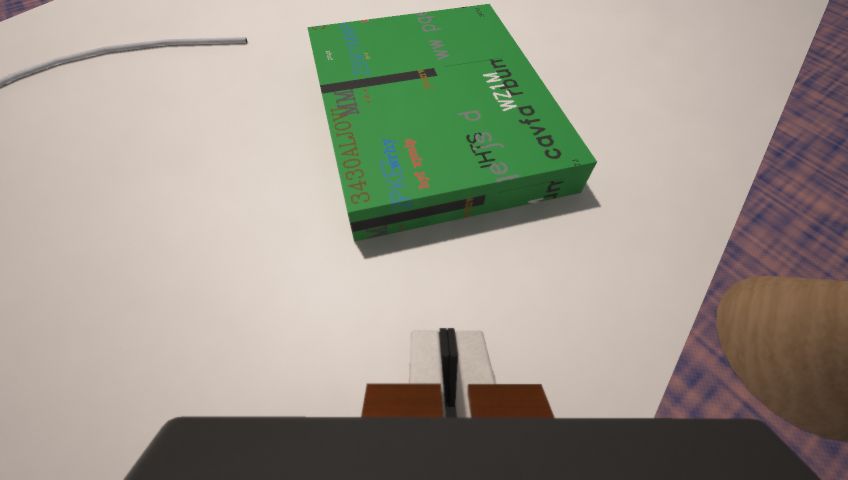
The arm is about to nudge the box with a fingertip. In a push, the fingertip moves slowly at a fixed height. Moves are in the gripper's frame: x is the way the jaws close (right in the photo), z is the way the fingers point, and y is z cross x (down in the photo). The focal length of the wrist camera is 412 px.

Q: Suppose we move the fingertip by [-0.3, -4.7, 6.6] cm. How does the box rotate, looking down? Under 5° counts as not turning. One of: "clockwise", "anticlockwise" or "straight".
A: straight

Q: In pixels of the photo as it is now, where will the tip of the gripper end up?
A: [435, 176]

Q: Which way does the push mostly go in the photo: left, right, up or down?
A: up

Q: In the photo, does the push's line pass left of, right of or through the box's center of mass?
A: Through it
